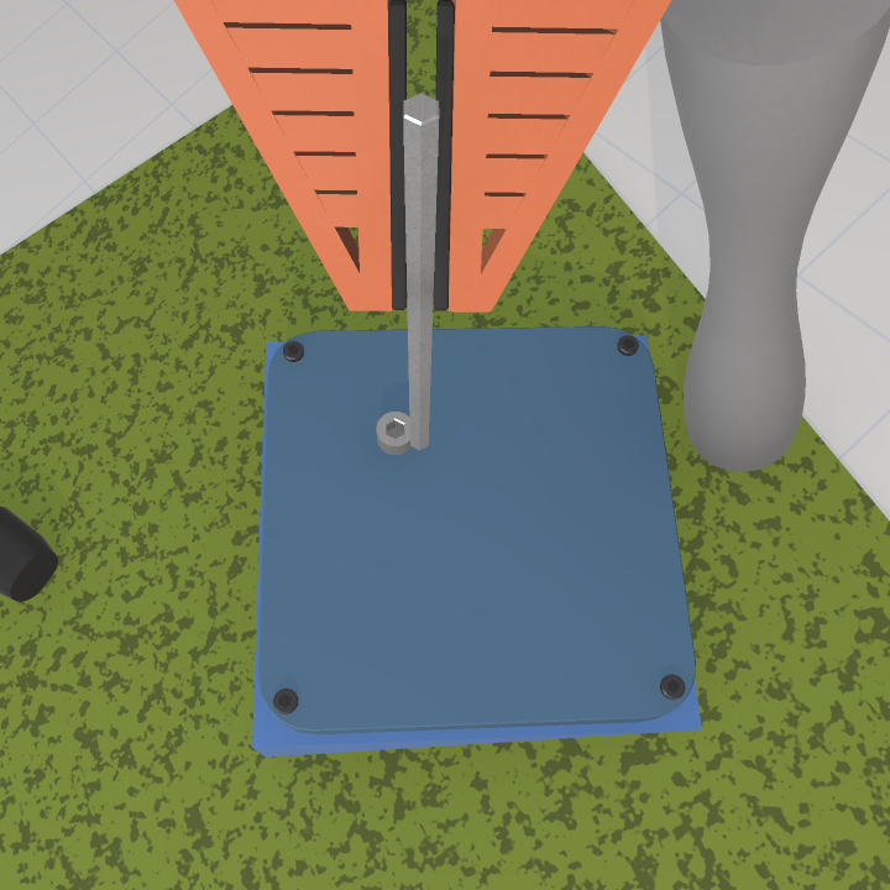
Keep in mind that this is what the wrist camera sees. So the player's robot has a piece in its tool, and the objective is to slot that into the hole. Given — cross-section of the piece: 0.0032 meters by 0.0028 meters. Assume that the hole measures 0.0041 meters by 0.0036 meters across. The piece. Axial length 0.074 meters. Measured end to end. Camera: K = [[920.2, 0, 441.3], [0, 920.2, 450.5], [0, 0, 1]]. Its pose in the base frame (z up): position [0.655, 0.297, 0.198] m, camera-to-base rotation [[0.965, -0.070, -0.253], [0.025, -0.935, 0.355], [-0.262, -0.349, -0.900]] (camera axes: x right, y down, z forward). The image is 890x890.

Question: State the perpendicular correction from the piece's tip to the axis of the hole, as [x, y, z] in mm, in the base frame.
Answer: [-4.9, 20.9, 1.1]

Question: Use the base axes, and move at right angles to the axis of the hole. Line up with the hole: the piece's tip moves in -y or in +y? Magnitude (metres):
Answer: +y, 0.0209 m

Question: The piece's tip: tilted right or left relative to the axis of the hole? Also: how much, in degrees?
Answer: right, 0.8 degrees

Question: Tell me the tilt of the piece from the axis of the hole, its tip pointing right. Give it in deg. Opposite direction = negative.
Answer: 0.8

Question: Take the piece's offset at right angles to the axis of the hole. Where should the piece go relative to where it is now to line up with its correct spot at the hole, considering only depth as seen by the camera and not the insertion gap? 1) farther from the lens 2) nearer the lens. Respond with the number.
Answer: 1

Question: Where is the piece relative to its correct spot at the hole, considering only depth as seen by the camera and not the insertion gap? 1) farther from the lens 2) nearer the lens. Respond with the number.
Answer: 2

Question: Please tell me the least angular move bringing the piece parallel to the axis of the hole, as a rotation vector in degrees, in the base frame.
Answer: [-2, 1, 1]

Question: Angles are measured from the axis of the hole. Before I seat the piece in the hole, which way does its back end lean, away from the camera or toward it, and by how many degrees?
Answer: Toward the camera, by 1.8 degrees.

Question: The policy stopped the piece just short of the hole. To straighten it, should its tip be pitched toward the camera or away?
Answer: Its tip should be pitched toward the camera.

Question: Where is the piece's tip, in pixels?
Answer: (419, 441)

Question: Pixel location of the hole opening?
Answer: (395, 428)

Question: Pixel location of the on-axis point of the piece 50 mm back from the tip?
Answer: (420, 268)

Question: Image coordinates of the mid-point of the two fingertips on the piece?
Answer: (420, 302)

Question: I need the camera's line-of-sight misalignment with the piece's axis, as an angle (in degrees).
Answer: 20.7 degrees

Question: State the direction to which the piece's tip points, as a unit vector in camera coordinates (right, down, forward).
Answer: [-0.02, 0.34, 0.94]

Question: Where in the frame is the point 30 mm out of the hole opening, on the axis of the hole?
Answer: (393, 361)

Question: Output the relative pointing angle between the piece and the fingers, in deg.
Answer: 40.1 degrees

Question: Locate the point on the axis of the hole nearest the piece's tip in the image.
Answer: (392, 321)

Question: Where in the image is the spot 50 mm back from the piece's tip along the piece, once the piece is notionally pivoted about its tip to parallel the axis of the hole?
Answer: (426, 256)

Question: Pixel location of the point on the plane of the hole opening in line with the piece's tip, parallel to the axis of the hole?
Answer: (416, 526)
